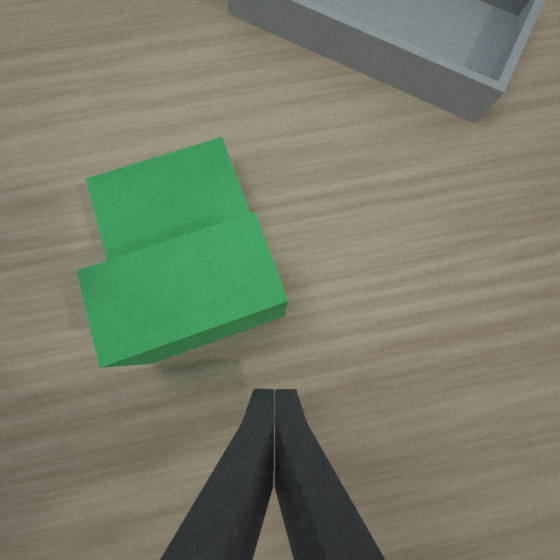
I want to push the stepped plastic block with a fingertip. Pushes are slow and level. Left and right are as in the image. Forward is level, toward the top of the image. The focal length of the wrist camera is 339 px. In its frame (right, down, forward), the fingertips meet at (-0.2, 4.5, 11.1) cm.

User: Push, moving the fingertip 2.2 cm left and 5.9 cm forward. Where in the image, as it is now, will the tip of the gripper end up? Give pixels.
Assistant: (215, 245)

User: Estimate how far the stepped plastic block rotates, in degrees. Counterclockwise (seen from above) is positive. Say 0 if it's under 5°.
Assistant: 25
